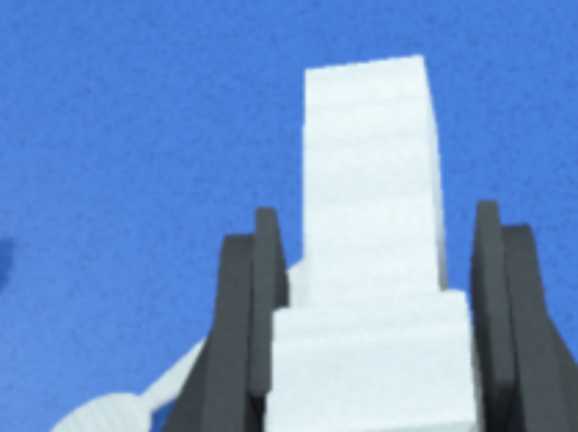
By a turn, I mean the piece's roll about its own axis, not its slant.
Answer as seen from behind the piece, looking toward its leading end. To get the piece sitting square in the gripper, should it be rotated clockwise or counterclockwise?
Clockwise
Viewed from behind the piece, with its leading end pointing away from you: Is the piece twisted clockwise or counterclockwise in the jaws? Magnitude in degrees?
8° counterclockwise
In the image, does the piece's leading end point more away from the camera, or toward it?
Away
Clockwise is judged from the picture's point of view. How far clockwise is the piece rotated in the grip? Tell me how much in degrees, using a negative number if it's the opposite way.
-8
